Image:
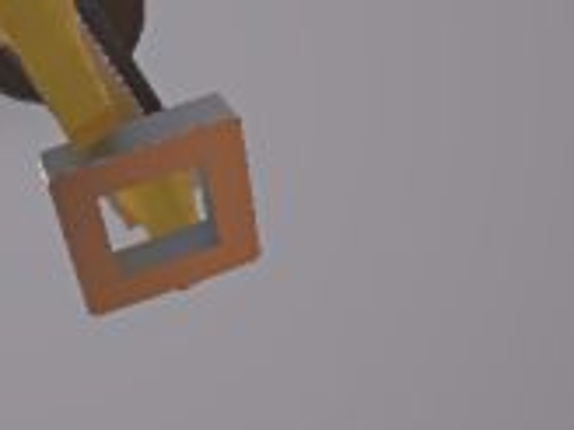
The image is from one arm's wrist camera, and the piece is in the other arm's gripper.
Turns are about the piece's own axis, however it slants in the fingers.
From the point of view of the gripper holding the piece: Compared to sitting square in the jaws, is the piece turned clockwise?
no

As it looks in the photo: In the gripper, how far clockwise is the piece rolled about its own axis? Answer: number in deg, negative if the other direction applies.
16

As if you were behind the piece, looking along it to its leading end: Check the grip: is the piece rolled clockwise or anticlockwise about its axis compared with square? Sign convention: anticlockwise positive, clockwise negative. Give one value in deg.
16
